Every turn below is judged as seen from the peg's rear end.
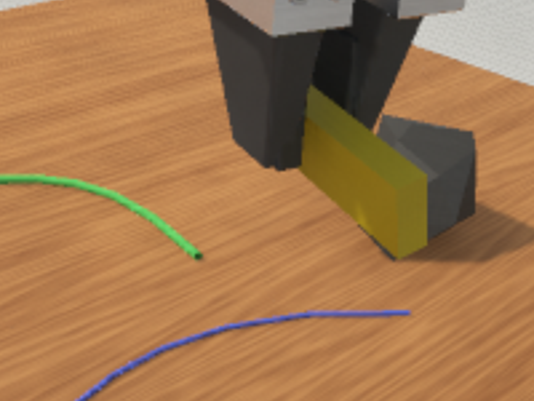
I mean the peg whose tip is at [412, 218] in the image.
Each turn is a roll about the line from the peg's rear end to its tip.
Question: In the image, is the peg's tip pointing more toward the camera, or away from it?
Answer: toward

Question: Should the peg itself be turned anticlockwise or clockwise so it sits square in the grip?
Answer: anticlockwise

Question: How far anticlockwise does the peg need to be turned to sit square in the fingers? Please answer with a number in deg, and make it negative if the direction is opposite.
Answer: 11.8
